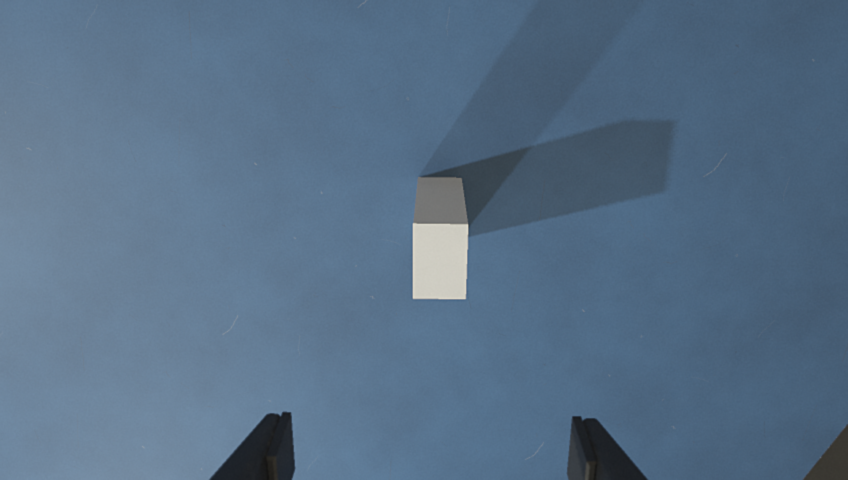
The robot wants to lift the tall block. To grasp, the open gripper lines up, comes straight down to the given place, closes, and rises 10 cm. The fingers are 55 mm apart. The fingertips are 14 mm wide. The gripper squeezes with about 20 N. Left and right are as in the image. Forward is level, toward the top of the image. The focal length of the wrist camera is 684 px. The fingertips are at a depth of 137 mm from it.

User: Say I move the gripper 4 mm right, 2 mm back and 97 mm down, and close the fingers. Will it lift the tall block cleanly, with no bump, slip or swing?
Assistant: No.

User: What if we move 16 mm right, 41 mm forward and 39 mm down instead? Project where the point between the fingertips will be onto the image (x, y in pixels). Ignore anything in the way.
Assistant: (503, 194)

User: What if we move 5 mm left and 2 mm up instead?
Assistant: (407, 448)

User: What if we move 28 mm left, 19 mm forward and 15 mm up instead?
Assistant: (264, 401)
